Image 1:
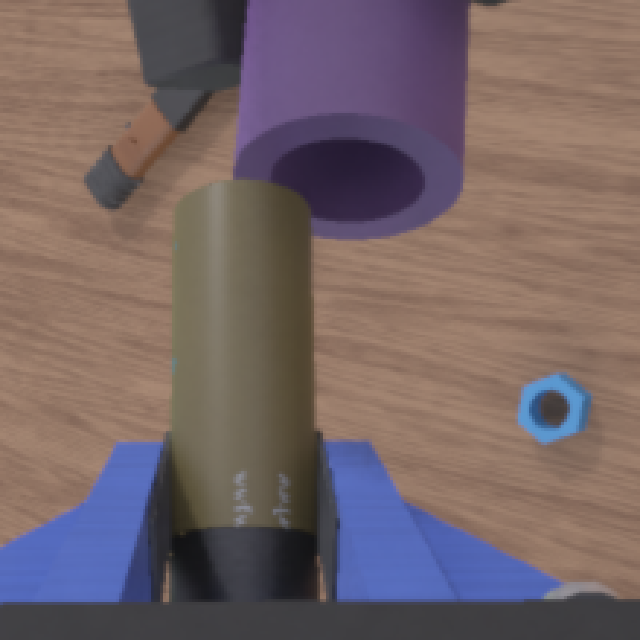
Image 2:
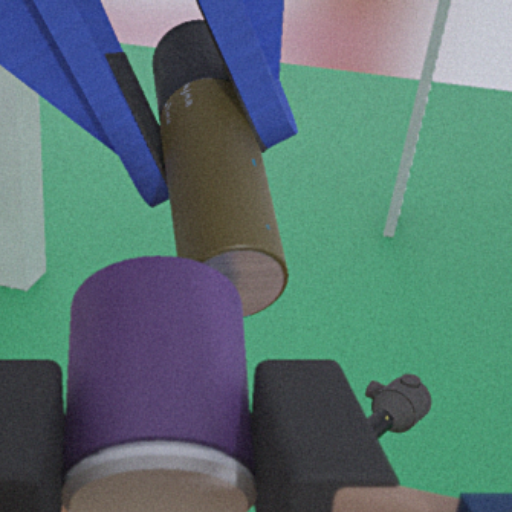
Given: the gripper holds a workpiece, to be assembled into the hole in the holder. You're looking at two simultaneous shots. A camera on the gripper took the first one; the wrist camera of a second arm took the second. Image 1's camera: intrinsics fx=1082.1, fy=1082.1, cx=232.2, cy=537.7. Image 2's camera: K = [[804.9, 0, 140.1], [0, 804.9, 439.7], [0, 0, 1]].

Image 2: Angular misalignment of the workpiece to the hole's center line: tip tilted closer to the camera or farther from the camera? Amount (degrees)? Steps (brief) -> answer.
Tip at (235, 286)
50 mm back along its center line: (195, 59)
If it were straight, that would be at (217, 45)
The difference has a component of 11.7 px farther from the camera
At about 5.49 px/mm, that's 11.7 / 5.49 = 2.1 mm
Its back end leans asin(2.1 / 50) = 2° that way, so its tip points closer to the camera
=> closer, 2°

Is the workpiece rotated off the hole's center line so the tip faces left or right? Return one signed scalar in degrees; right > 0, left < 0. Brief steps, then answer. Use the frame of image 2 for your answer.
Tip at (235, 286)
50 mm back along its center line: (195, 59)
If it were straight, that would be at (217, 45)
The difference has a component of 23.0 px left
At about 6.13 px/mm, that's 23.0 / 6.13 = 3.8 mm
Its back end leans asin(3.8 / 50) = 4° that way, so its tip points right
=> 4

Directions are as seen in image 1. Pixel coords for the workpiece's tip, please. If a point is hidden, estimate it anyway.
(241, 214)

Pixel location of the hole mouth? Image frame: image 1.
(346, 183)

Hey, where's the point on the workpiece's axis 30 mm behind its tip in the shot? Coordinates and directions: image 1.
(243, 496)

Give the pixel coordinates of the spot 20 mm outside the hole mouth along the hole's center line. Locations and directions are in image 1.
(334, 370)

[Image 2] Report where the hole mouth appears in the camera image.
(156, 313)

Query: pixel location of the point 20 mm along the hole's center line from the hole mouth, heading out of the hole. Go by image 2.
(154, 204)

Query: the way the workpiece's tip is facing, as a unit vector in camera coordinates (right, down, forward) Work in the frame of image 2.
[0.07, 0.85, -0.52]

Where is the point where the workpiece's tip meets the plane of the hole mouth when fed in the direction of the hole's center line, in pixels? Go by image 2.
(236, 301)

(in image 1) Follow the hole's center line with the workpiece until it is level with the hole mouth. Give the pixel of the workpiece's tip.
(243, 192)
